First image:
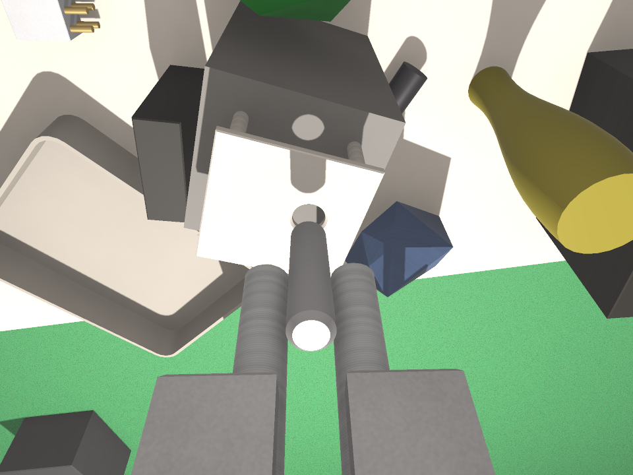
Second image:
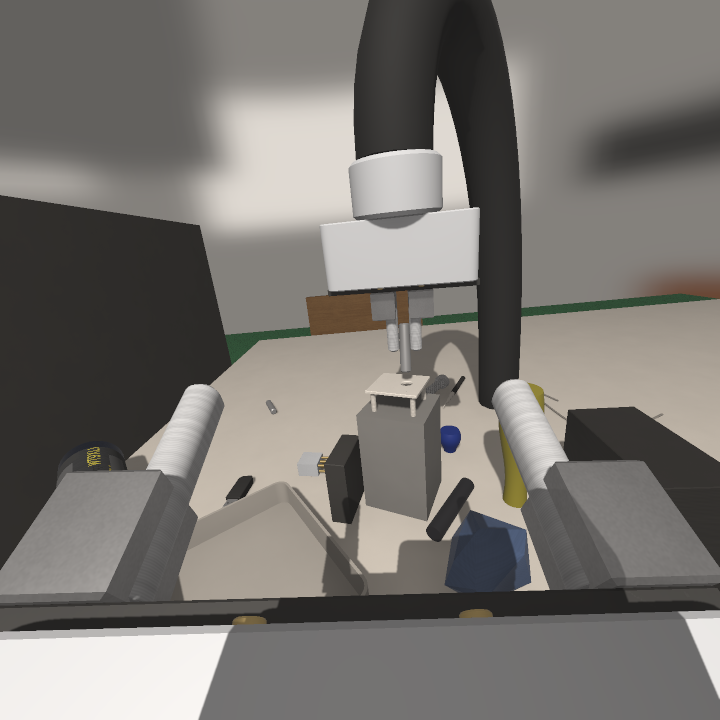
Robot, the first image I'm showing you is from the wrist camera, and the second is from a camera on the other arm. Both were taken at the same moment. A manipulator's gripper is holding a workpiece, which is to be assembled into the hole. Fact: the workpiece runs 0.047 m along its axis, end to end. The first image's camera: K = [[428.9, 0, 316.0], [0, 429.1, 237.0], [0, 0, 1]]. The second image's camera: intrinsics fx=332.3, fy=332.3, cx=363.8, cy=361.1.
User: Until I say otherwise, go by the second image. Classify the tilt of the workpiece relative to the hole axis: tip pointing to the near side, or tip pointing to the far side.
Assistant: Near side

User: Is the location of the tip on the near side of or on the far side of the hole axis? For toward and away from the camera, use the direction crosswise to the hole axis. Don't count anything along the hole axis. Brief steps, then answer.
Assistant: The second image: tip at [405, 372], hole at [406, 383]
The first image: tip at [308, 235], hole at [308, 219]
Let g be the gap along the axis, d the offset away from the second image's camera, and s the offset to the right in the second image
s ≈ -0.1 mm
In the second image it looks 10.8 mm out along the axis: 0.92 g + 0.39 d = 10.8
In the first image it looks 4.8 mm out along the axis: 0.6 g - 0.8 d - 0.03 s = 4.8
Solving: g = 10.8 mm, d = 2.1 mm
Answer: Far side

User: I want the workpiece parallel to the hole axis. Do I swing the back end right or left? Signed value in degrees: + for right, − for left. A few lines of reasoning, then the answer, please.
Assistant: Tip at [405, 372]
30 mm back along its center line: [404, 340]
If it were straight, that would be at [404, 342]
The difference has a component of 0.5 px right
At about 1.07 px/mm, that's 0.5 / 1.07 = 0.5 mm
Its back end leans asin(0.5 / 30) = 1° that way, so its tip points left
Answer: -1
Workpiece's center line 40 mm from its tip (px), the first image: [310, 315]
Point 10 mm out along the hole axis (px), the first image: [309, 238]
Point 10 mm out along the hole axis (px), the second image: [406, 373]
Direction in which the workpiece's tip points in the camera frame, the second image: [0.05, 0.99, 0.09]
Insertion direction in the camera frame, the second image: [0.09, 0.94, 0.32]
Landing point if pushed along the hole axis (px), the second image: [406, 382]
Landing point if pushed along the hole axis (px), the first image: [307, 213]
